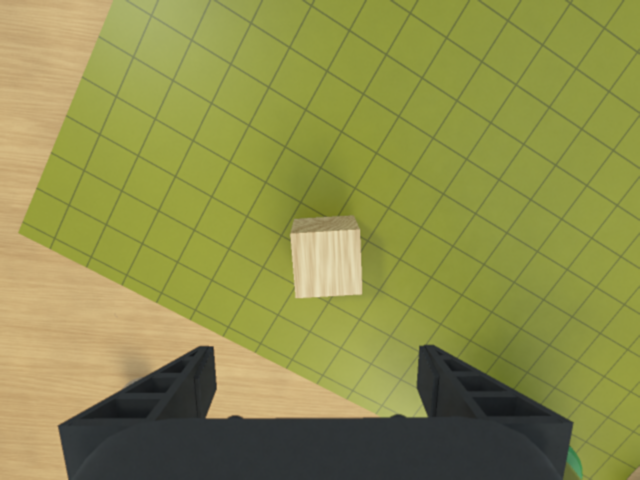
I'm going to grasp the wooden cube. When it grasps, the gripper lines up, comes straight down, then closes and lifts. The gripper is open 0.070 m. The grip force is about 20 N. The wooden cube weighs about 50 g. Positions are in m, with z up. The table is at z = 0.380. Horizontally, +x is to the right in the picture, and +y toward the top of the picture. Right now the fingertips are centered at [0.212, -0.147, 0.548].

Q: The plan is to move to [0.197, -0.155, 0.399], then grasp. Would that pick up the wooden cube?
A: No

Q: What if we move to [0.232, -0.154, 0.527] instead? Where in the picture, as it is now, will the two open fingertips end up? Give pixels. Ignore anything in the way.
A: [278, 353] and [452, 352]
